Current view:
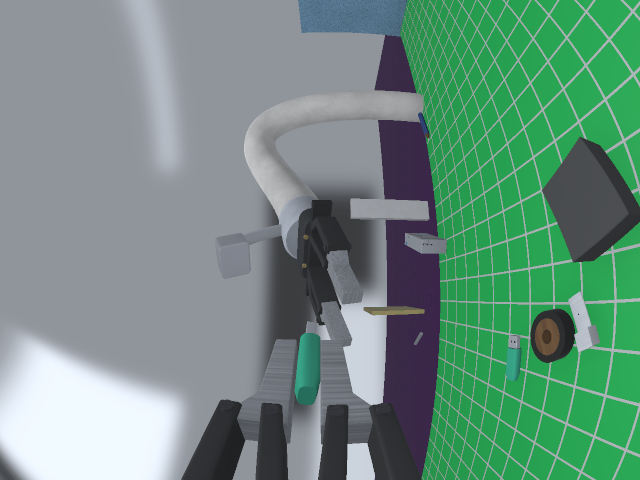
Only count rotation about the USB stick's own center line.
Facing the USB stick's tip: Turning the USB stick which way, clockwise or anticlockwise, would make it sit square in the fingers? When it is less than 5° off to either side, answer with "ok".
Clockwise
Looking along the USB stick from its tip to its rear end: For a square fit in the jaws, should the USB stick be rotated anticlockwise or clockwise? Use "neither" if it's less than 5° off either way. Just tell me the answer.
Clockwise
